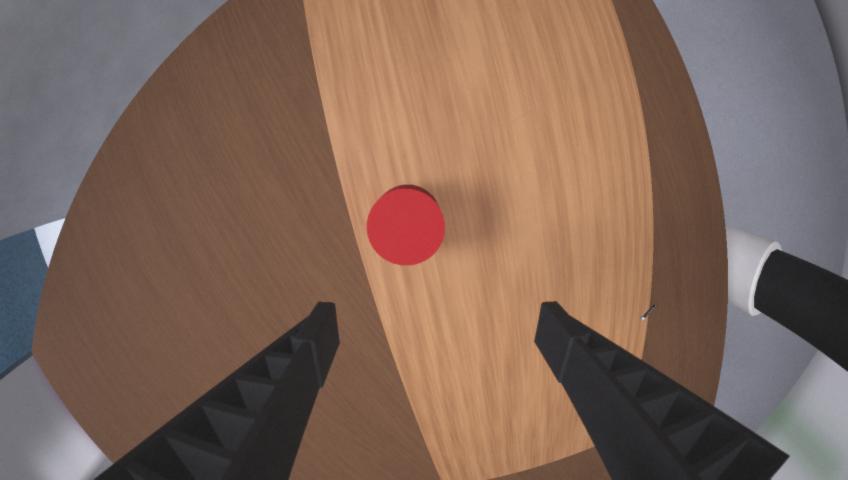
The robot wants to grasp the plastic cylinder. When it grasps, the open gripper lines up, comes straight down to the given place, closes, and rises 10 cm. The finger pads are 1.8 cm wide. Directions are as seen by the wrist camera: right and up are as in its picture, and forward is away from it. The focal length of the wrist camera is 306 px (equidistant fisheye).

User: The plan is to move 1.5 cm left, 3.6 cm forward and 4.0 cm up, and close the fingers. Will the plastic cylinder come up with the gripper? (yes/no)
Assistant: yes

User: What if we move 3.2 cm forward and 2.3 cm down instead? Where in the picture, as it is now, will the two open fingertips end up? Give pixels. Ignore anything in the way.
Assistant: (356, 348) and (513, 347)

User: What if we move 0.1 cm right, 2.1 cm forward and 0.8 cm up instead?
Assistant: (350, 295) and (525, 295)
